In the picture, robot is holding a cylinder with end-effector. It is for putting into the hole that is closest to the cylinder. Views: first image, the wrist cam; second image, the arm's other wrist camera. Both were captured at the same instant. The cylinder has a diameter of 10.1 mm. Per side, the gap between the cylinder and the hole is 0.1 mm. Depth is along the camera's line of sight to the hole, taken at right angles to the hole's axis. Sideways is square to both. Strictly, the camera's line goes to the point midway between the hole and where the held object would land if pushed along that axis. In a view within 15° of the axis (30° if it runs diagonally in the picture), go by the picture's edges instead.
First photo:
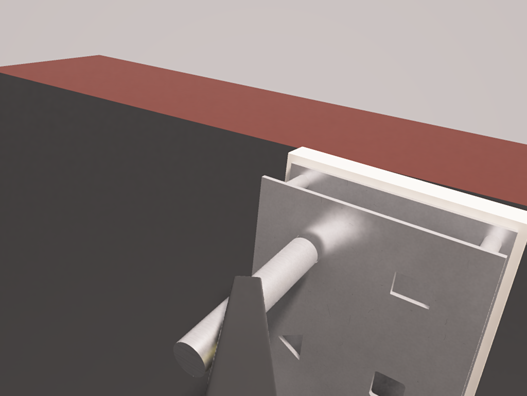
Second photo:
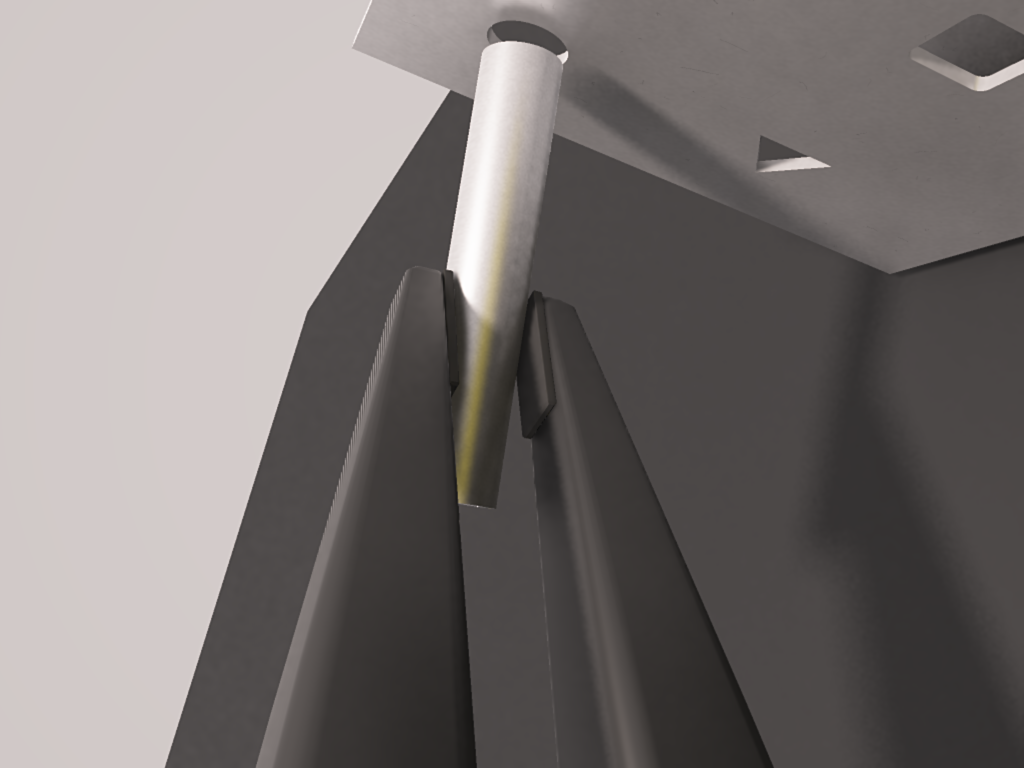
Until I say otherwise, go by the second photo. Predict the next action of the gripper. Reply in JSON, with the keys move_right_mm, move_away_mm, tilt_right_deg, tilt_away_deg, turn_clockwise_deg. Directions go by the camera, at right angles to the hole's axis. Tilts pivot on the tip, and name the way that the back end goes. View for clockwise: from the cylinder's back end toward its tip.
{"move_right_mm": 0.0, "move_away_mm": 0.0, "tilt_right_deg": -7, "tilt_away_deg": -2, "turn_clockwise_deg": 0}
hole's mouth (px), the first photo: (307, 249)
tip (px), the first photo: (303, 251)
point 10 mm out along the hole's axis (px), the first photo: (291, 261)
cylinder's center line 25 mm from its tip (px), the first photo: (258, 294)
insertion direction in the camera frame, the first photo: [0.54, -0.28, 0.79]
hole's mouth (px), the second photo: (527, 45)
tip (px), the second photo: (522, 61)
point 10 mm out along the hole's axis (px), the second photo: (505, 118)
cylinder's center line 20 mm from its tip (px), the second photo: (497, 217)
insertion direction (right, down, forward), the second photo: [0.26, -0.95, 0.19]
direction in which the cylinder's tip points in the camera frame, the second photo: [0.15, -0.98, 0.15]
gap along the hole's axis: 2.3 mm
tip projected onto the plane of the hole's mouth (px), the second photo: (527, 45)
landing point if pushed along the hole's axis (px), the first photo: (307, 249)
